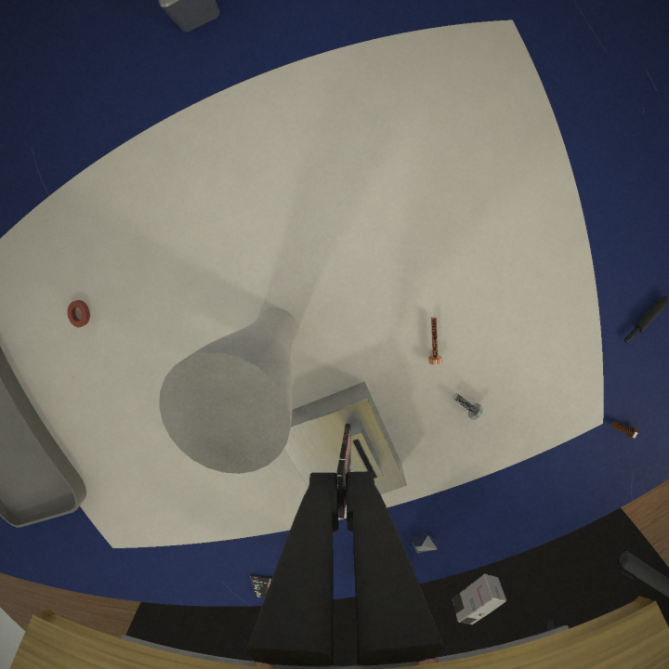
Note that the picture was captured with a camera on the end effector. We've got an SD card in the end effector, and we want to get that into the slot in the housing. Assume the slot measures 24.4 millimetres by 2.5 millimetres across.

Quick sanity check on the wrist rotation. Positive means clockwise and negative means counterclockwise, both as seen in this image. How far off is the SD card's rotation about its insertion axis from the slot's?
22°
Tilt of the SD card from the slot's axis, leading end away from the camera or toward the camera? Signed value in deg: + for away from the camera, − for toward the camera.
-2
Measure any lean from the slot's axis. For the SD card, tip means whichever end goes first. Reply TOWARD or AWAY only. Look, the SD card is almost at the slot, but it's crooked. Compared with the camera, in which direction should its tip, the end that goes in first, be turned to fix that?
AWAY
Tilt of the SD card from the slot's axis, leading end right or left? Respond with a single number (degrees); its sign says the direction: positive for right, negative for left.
6
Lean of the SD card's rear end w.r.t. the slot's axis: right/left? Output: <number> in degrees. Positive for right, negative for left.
-6
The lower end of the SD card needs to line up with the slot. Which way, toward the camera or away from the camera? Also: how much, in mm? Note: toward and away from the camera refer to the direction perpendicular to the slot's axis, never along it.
Away, 16.2 mm
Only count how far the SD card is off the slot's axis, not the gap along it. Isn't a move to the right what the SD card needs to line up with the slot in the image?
Yes
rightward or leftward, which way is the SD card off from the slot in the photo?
leftward
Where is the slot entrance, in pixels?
x=364, y=459
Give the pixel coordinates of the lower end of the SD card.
x=348, y=446
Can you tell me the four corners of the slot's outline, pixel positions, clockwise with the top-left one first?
x=352, y=441, x=357, y=440, x=376, y=476, x=371, y=478
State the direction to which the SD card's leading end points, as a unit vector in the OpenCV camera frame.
[0.12, -0.31, 0.94]
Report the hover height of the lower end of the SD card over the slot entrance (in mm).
11.3 mm
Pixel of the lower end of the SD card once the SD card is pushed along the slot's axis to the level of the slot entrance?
x=347, y=433
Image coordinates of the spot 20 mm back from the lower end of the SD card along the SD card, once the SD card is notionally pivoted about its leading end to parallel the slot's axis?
x=349, y=474
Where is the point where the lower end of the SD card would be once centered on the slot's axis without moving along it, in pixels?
x=366, y=474
